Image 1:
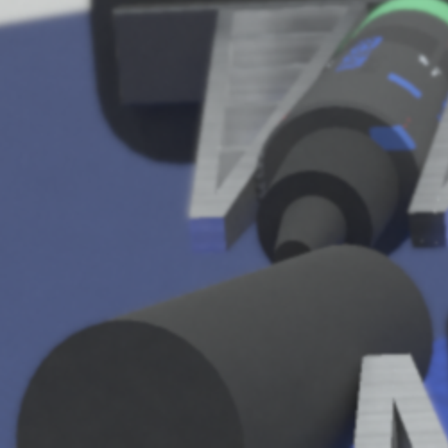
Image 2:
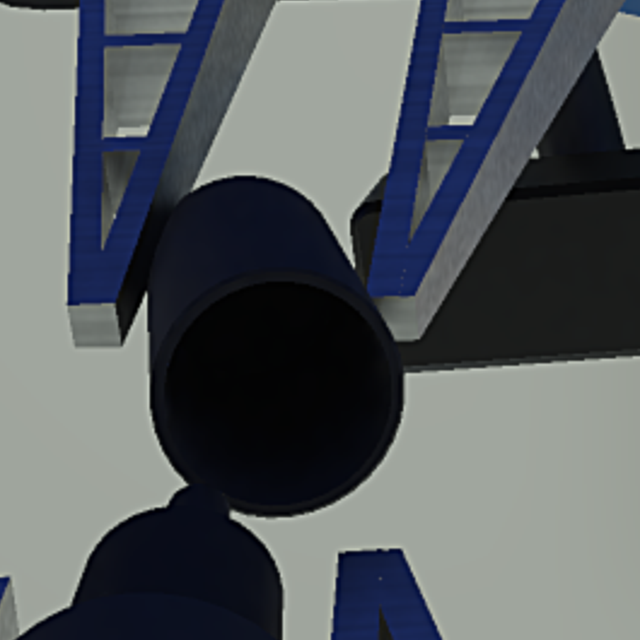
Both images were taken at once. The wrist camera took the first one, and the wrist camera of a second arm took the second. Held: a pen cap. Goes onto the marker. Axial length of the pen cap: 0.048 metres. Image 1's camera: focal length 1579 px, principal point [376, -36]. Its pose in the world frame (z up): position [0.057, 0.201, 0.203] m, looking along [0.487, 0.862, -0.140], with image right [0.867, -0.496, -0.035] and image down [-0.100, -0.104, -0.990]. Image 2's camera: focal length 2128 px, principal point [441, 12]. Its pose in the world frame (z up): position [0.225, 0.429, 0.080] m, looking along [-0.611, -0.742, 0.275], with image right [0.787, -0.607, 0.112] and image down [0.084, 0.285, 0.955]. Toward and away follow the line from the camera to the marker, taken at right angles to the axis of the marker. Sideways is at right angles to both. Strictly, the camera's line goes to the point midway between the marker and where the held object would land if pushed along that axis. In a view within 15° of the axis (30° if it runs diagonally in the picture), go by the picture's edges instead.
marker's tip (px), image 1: [294, 260]
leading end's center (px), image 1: [348, 335]
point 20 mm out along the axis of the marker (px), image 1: [249, 333]
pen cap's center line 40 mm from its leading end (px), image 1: [178, 422]
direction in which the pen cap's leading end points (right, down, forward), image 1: [0.30, 0.06, 0.95]
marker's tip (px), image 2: [198, 511]
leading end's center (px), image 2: [278, 393]
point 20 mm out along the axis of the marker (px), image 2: [224, 383]
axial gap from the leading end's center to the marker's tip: 4 mm
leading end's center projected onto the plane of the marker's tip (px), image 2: [274, 421]
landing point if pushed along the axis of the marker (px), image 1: [355, 319]
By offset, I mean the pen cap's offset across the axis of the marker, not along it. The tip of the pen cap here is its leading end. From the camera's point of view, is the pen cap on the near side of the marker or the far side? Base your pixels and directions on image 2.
The near side.
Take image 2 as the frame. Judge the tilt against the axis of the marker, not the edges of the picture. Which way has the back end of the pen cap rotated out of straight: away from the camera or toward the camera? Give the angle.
Away from the camera, 14°
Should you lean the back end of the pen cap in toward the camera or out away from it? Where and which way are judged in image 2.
toward
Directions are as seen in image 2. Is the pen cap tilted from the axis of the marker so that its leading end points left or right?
right
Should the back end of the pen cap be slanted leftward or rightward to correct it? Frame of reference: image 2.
It should be slanted rightward.
